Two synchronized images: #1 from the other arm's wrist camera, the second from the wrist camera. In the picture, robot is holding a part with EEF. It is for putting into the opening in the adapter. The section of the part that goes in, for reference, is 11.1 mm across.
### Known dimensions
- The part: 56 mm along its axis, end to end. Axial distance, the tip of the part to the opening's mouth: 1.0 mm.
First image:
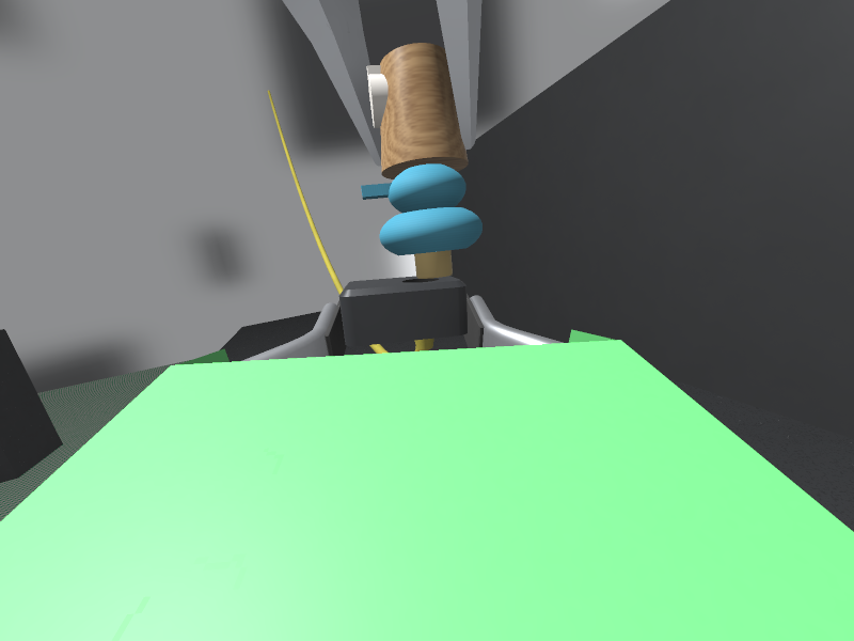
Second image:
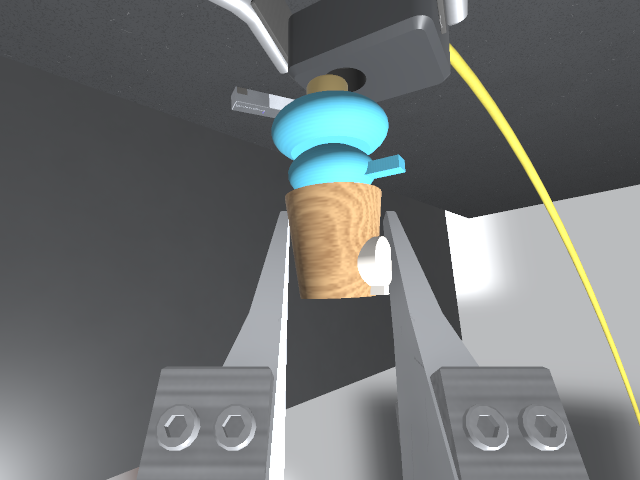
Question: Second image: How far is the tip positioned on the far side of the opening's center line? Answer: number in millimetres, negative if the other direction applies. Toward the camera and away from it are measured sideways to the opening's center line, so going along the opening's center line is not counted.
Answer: 0.4
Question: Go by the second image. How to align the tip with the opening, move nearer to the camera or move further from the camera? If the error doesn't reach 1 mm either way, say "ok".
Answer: ok
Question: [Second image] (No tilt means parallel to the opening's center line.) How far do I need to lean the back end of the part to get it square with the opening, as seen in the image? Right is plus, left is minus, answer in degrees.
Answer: -3°
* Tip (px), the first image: [434, 276]
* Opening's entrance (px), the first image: [420, 280]
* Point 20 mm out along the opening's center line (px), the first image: [416, 212]
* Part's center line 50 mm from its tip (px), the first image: [417, 90]
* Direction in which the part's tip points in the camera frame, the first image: [0.11, 0.96, 0.24]
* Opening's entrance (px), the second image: [344, 81]
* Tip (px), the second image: [326, 86]
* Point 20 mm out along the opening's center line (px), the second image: [345, 153]
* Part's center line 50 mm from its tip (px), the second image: [336, 273]
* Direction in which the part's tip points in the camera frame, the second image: [-0.04, -0.99, 0.12]
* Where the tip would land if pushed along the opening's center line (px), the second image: [326, 82]
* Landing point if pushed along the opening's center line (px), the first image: [434, 279]
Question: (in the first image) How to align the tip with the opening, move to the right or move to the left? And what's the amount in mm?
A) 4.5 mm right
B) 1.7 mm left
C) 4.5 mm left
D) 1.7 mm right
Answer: C
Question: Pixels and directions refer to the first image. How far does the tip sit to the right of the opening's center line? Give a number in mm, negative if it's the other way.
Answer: 4.5
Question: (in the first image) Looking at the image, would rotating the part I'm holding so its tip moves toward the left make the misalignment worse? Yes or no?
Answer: No
